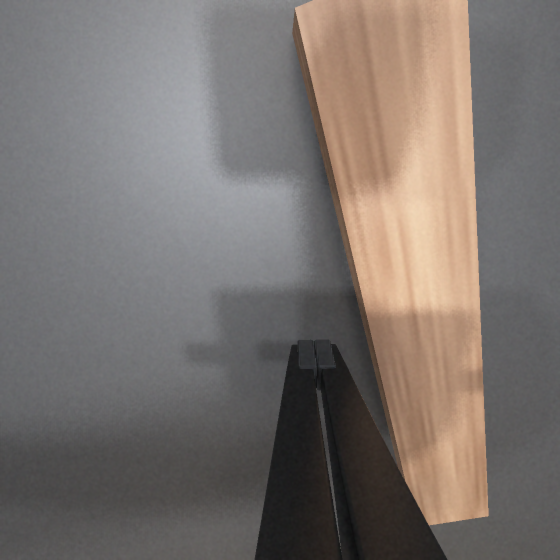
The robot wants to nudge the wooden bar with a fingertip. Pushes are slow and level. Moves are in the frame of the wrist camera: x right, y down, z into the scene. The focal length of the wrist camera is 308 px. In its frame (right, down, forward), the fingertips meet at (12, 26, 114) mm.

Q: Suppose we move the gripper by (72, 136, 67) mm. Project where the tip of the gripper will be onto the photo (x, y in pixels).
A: (423, 555)

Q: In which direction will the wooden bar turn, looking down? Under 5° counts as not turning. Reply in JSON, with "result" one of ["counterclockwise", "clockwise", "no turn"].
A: {"result": "no turn"}
